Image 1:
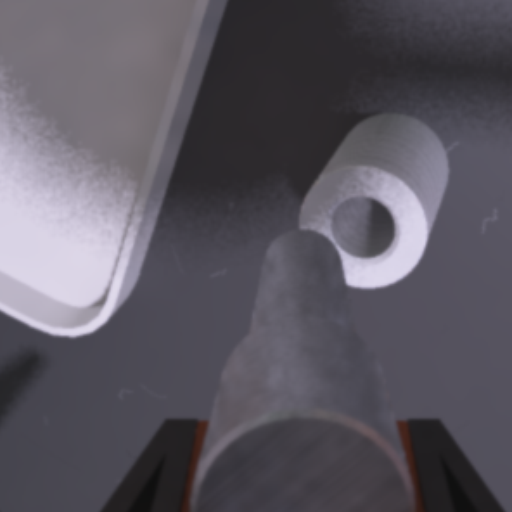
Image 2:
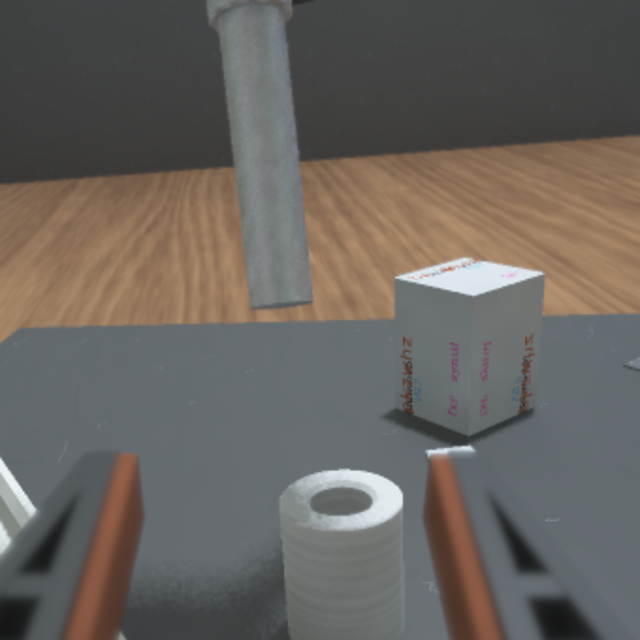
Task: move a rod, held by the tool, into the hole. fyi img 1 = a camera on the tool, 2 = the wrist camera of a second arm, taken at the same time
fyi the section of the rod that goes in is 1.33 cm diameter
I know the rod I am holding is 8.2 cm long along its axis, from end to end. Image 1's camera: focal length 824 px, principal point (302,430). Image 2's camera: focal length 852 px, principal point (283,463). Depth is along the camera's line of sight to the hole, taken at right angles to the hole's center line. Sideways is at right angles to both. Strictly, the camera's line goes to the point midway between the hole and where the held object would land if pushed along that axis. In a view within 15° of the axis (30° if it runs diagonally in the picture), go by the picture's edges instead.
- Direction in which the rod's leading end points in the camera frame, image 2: [0.11, 0.99, 0.10]
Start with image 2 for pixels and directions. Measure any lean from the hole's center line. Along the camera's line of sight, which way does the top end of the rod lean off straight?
Away from the camera
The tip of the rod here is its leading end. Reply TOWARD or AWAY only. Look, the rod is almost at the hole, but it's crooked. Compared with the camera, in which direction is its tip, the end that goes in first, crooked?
TOWARD
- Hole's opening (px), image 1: (361,230)
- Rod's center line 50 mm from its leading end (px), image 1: (302,371)
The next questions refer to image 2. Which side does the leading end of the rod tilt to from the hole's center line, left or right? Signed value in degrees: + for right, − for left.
3
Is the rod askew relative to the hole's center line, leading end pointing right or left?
Right
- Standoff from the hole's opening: 4.3 cm
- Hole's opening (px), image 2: (340,497)
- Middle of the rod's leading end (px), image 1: (302,269)
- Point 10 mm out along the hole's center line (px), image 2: (339,457)
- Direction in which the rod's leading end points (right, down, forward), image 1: [0.00, -0.40, 0.91]
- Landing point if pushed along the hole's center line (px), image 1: (357,175)
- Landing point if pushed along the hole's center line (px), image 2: (294,487)
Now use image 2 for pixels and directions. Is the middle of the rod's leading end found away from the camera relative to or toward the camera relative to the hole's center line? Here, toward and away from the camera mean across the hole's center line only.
Away
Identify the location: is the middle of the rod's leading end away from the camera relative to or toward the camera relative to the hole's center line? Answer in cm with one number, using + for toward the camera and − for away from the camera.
-0.6
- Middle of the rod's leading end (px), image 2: (282,305)
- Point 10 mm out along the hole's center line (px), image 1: (351,250)
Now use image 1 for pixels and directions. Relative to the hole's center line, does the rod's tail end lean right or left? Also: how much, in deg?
Right, 7°
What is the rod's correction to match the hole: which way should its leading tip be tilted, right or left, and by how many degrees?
Right, 7 degrees
